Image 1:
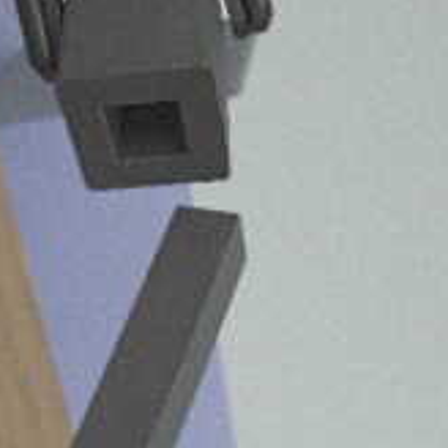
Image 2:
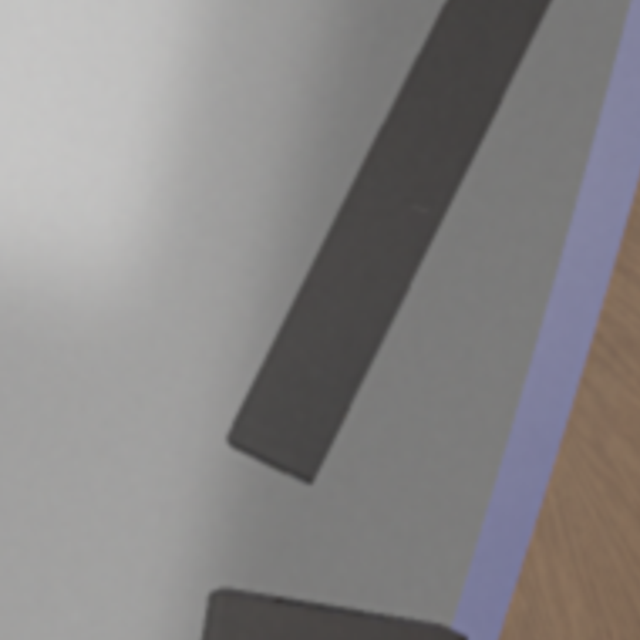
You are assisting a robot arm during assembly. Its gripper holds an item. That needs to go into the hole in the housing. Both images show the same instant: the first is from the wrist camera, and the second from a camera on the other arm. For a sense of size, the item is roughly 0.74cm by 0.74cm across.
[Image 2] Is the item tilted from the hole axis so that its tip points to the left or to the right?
left
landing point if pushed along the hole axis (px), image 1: (212, 169)
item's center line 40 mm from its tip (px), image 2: (487, 27)
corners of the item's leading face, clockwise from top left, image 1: (177, 202), (241, 211), (248, 256), (187, 247)
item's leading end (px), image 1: (213, 229)
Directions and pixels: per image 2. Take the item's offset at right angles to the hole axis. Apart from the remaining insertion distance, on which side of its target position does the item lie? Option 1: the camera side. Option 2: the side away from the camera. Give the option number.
2
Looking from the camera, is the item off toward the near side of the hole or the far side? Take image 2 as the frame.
Far side
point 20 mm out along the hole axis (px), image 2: (381, 338)
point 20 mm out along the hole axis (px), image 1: (140, 259)
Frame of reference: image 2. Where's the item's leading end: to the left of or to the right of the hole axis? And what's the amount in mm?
left, 6.7 mm
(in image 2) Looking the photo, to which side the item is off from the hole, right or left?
Left
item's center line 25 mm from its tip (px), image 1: (141, 404)
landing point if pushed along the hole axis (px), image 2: (248, 591)
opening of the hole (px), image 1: (146, 132)
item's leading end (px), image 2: (268, 465)
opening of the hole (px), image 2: (336, 609)
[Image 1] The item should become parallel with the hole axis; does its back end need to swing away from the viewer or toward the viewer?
toward
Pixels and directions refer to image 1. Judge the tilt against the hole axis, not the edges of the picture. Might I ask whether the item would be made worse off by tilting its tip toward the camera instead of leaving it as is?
Yes
